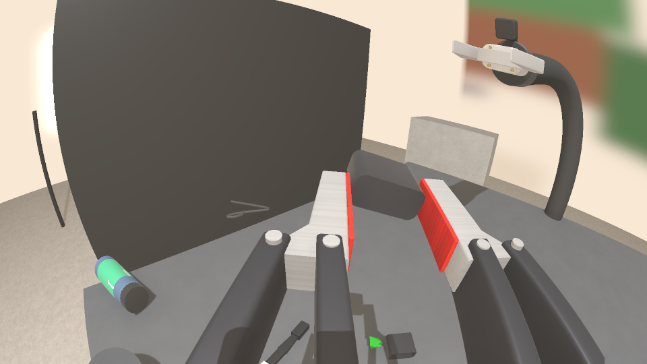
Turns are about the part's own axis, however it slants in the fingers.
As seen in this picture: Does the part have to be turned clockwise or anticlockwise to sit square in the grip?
Anticlockwise
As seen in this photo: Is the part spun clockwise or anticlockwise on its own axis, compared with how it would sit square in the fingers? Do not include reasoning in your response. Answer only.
Clockwise
